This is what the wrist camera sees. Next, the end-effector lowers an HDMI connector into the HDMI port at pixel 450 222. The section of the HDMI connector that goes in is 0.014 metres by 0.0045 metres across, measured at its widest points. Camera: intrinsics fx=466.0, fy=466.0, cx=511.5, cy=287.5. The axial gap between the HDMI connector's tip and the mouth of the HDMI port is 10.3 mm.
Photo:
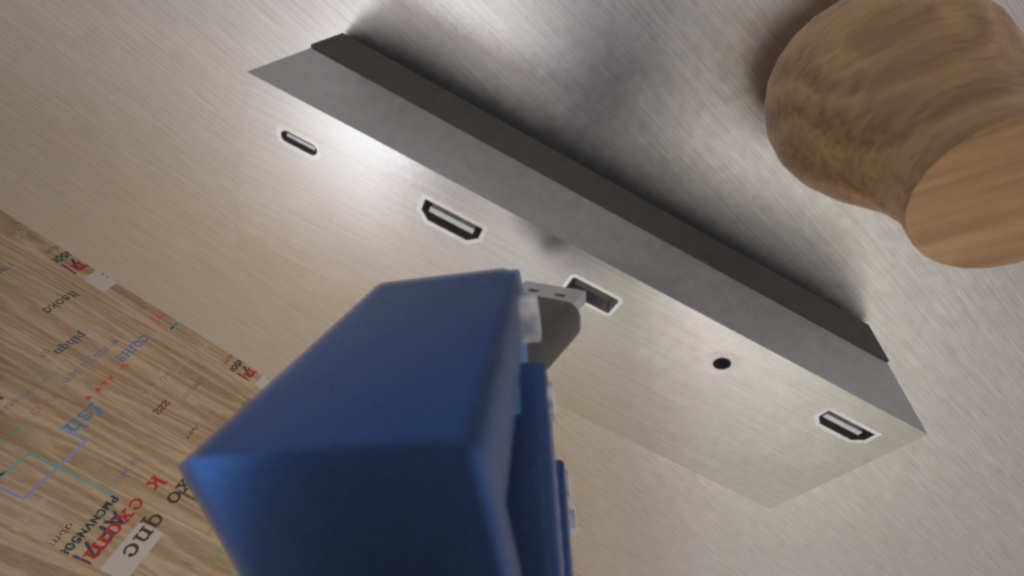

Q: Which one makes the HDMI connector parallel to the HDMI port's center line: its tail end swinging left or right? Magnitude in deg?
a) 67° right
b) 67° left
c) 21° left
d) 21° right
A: d
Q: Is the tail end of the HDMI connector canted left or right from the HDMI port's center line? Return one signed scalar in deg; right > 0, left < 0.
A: -21
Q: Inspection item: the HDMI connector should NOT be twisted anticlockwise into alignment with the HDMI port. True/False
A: True
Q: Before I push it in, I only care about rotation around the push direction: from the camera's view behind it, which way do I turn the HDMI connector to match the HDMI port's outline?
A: Clockwise
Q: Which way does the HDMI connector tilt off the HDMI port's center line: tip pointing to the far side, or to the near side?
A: Far side
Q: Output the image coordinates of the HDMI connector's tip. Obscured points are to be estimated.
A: (555, 294)
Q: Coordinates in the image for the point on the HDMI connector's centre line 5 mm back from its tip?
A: (545, 304)
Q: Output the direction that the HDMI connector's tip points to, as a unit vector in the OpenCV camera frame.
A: [0.50, -0.37, 0.78]
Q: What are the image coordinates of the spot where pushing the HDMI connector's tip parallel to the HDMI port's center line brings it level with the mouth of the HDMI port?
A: (561, 267)
